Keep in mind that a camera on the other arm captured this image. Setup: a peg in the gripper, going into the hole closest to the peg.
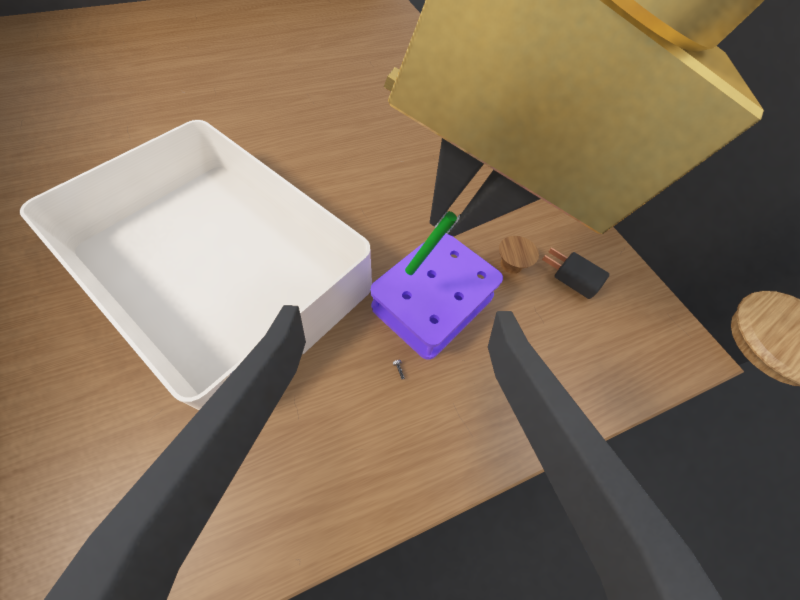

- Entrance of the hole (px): (406, 295)
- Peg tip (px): (409, 271)
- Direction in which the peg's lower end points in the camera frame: [-0.38, 0.46, 0.80]
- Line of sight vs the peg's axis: 41°
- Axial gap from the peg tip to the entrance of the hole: 35 mm
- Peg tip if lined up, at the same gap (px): (409, 271)
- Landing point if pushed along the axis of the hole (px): (406, 295)
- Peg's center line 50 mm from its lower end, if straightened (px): (414, 225)
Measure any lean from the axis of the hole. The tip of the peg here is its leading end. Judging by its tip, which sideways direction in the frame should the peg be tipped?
Right
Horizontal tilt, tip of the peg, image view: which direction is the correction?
Right
